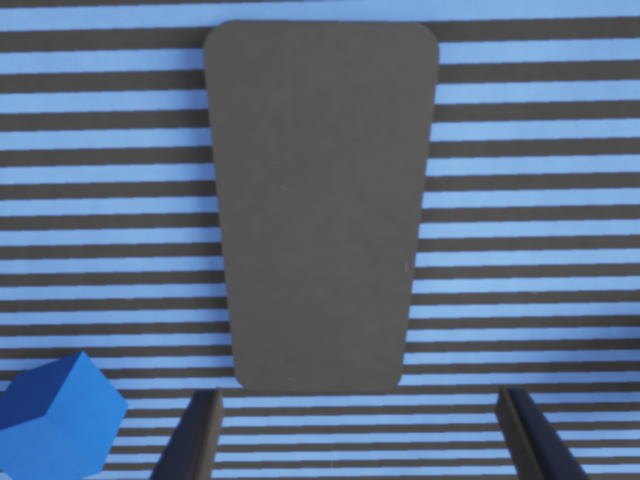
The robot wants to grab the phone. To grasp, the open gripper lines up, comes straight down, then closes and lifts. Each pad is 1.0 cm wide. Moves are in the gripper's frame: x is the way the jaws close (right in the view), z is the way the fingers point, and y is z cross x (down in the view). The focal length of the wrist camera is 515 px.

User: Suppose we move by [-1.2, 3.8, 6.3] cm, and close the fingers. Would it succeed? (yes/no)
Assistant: yes

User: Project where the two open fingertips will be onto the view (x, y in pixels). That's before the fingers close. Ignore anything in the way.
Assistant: [227, 348] and [407, 347]
